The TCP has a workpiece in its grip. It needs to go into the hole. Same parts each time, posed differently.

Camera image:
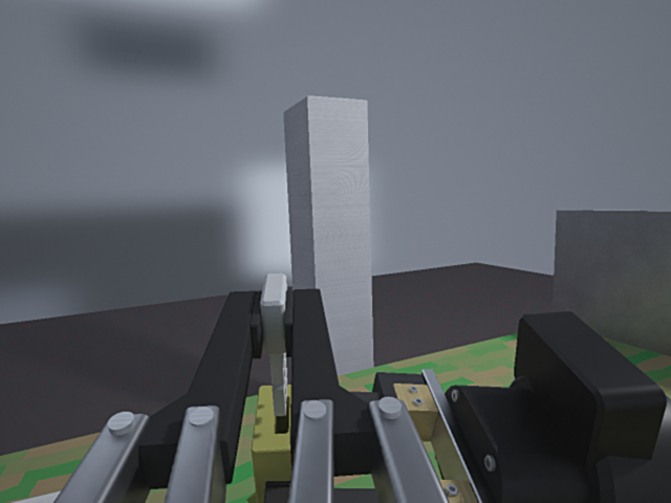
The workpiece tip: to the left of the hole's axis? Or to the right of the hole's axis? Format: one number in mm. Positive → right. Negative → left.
0
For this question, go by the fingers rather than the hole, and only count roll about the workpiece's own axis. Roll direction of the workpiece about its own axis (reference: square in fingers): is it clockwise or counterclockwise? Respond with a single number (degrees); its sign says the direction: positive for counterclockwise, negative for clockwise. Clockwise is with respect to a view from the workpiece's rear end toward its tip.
0
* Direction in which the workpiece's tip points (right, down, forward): [0.00, 0.92, 0.39]
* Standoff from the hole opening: 7 mm

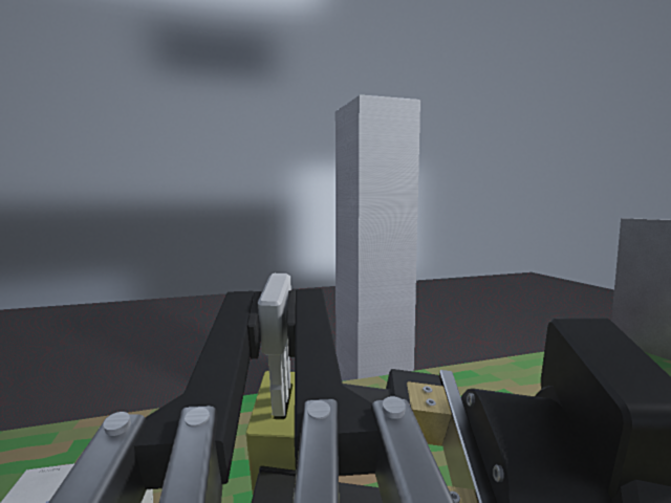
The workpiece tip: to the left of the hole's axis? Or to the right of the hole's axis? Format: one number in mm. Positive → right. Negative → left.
0
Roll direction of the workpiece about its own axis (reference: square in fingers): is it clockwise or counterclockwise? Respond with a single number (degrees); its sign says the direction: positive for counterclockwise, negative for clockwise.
-7
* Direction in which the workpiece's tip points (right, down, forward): [0.00, 0.92, 0.39]
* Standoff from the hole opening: 0 mm

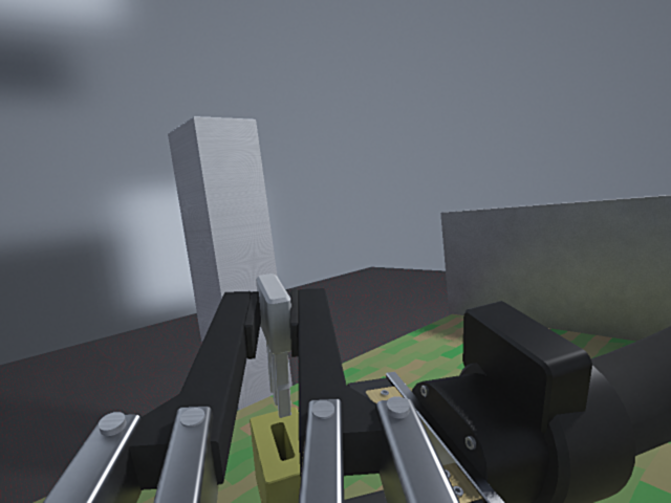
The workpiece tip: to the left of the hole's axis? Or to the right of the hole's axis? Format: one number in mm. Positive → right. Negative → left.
0
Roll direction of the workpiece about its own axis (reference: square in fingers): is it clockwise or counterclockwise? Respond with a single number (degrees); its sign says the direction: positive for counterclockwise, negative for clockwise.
16
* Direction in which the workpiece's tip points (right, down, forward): [0.01, 0.94, 0.35]
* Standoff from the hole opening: 18 mm

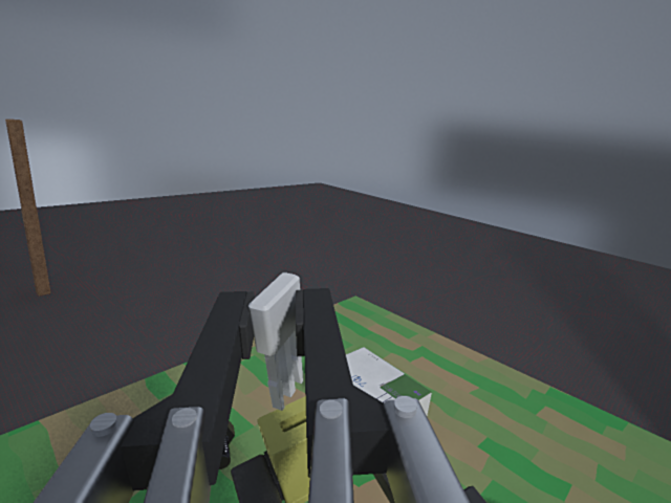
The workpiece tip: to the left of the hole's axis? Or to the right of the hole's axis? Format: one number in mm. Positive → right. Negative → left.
-3
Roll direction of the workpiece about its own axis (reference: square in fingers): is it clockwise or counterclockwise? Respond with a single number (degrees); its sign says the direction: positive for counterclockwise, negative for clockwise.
-29
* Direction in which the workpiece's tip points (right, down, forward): [0.04, 0.88, 0.47]
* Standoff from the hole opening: 12 mm

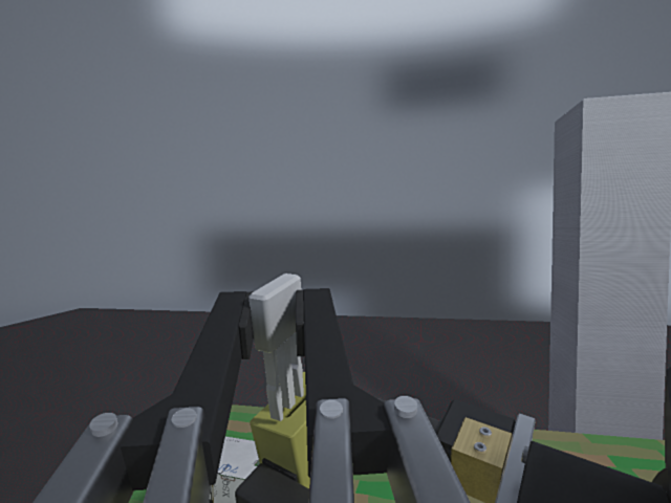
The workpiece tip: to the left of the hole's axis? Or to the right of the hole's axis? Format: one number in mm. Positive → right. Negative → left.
-4
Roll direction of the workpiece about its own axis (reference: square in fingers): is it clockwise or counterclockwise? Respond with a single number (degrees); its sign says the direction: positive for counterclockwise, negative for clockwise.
-31
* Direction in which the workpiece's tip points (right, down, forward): [0.05, 0.96, 0.29]
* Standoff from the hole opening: 2 mm

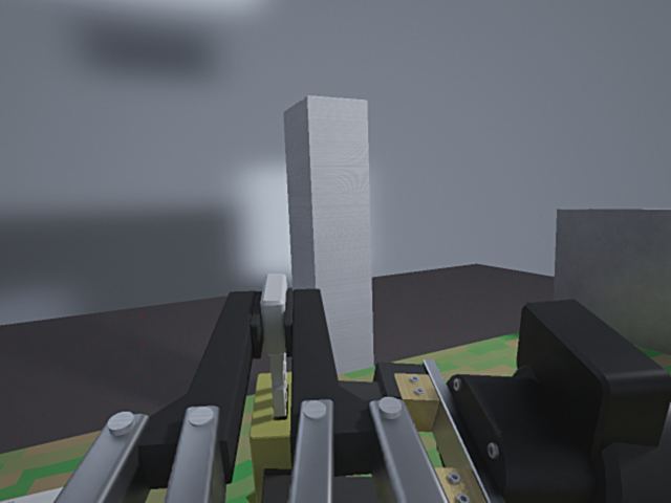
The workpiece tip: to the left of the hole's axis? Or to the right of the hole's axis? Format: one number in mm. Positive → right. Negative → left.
0
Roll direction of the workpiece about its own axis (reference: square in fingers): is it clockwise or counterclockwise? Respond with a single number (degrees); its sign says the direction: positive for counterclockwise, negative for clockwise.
0
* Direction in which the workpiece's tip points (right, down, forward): [0.00, 0.92, 0.38]
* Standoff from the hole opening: 0 mm
